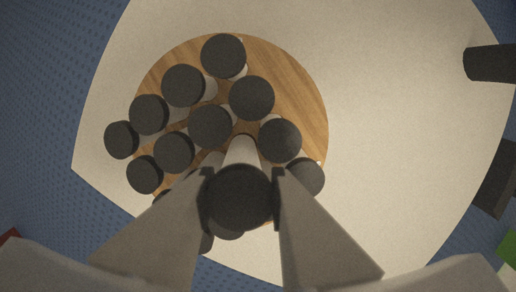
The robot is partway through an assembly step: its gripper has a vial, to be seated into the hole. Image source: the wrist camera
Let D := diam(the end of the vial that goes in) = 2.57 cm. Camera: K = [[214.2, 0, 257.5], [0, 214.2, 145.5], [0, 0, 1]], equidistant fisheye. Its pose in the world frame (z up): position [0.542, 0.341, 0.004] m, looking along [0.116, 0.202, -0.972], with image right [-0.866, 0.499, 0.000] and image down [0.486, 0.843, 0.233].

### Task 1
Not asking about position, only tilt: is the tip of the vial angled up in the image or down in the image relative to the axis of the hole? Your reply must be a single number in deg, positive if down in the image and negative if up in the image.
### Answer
2
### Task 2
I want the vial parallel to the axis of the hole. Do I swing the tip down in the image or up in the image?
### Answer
Up
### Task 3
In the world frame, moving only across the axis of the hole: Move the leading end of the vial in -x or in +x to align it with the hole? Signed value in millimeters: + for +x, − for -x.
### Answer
-1
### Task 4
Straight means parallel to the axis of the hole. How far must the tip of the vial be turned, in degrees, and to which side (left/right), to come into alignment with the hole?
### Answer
3 degrees, right
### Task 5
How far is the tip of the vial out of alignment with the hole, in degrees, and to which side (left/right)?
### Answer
3 degrees, left
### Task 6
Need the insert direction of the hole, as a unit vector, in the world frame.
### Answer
[0.00, 0.00, -1.00]
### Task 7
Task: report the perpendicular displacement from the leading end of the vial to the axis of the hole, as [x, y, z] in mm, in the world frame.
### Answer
[-1.2, -0.1, 0.0]
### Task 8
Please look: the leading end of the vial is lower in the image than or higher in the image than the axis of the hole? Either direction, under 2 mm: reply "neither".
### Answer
neither
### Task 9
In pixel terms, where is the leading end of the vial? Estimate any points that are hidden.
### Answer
[242, 147]
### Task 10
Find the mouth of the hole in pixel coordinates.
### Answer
[243, 145]
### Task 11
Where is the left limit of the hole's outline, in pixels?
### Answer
[230, 145]
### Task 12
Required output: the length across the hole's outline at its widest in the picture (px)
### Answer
26 px
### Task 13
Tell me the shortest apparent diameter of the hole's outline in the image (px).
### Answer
25 px
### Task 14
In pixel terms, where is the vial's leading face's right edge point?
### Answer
[254, 147]
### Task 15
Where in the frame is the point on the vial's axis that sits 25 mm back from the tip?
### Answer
[242, 152]
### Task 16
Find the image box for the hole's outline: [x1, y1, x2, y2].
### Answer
[230, 132, 256, 158]
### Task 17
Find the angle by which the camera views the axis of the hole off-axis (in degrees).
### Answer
14°
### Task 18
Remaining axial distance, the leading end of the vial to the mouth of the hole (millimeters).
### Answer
Unclear from nearly end-on: probably 0 to 11 mm. A look from the side would help.
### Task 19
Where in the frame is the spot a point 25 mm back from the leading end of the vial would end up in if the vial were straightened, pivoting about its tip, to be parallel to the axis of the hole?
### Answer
[240, 153]
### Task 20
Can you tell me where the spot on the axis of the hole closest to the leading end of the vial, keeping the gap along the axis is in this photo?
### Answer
[243, 146]
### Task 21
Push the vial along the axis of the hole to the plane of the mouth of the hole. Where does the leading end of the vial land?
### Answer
[242, 146]
